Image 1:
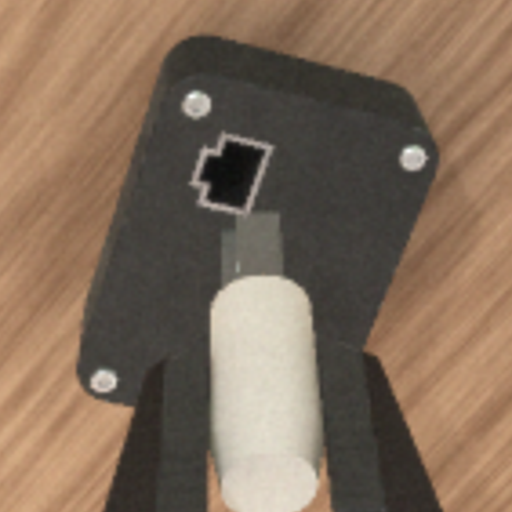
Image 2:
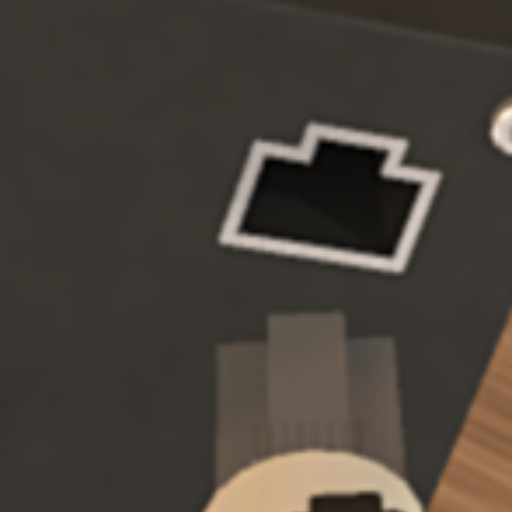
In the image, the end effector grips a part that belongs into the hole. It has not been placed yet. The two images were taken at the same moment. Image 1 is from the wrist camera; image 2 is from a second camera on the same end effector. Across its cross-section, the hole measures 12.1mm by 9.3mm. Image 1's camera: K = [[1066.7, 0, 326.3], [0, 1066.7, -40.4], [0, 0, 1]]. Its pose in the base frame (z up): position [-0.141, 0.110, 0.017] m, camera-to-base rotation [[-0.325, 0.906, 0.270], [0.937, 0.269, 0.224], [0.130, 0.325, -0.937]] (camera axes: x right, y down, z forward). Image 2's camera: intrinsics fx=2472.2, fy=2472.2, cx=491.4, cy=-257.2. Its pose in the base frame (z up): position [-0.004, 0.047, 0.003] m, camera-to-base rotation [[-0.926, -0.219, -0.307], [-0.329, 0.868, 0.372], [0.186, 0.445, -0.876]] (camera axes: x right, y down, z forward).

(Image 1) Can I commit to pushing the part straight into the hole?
Not yet. Swing the part's back end 2.6 deg to the right and 5.3 deg toward the viewer, pivoting on its tip. Turn it 18.2 deg clockwise, as seen from its back end. Move the part 2.4 mm to the left and 3.7 mm toward the viewer. Then push it straight in.
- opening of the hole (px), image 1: (235, 175)
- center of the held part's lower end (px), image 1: (257, 241)
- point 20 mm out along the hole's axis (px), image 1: (241, 243)
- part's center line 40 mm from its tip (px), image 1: (267, 456)
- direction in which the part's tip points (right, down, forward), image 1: [-0.09, -0.42, 0.90]
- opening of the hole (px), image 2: (330, 207)
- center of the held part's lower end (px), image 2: (306, 378)
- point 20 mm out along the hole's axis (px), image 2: (369, 395)
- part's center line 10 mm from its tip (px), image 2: (310, 480)
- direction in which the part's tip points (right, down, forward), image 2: [-0.09, -0.42, 0.90]
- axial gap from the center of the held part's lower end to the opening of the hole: 14.6 mm
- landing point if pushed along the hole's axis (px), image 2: (282, 242)
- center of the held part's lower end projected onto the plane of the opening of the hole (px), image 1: (251, 192)
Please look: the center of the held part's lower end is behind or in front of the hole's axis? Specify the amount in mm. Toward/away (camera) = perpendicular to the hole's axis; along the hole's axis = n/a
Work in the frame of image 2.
behind, 2.2 mm
